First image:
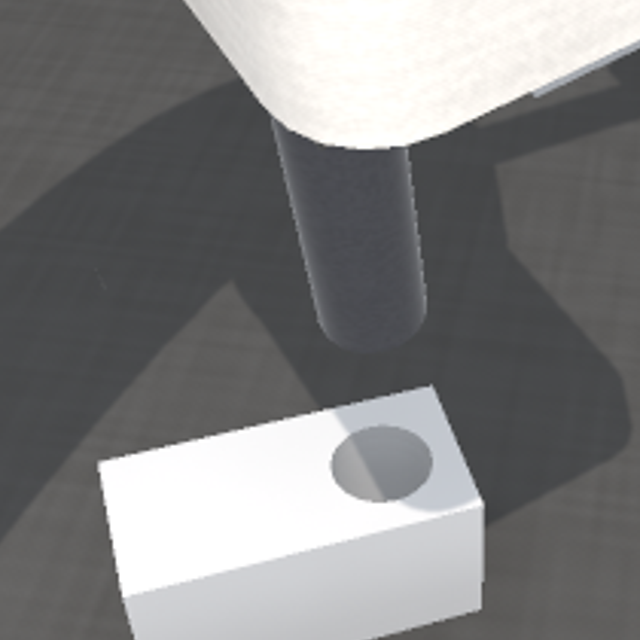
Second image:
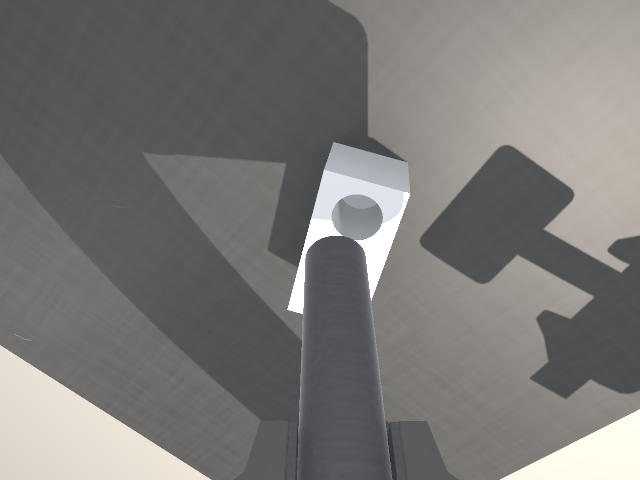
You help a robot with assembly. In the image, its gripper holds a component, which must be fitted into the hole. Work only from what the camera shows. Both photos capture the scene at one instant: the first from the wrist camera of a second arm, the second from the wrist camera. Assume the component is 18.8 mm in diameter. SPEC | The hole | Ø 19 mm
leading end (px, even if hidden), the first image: (373, 315)
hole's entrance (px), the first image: (381, 463)
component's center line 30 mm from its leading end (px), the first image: (352, 200)
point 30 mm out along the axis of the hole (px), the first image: (374, 348)
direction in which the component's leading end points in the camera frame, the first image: [0.03, 0.57, 0.82]
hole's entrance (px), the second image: (357, 217)
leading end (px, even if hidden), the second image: (335, 255)
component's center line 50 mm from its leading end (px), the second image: (340, 391)
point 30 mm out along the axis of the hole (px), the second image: (351, 259)
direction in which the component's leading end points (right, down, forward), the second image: [0.00, -0.60, 0.80]
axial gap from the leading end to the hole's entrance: 0.0328 m
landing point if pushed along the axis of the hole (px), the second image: (344, 211)
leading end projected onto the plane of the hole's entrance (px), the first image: (381, 441)
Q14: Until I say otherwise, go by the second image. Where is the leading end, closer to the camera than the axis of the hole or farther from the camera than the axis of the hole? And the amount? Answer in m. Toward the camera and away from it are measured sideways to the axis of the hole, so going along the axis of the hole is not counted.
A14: closer, 0.0019 m
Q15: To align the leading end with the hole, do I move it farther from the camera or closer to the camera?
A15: farther
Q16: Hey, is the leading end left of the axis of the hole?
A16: yes
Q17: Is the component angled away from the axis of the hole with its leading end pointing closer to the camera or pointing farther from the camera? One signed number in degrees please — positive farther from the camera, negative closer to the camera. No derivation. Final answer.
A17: -7
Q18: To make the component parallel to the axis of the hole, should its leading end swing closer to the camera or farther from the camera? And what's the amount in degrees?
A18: farther, 7°
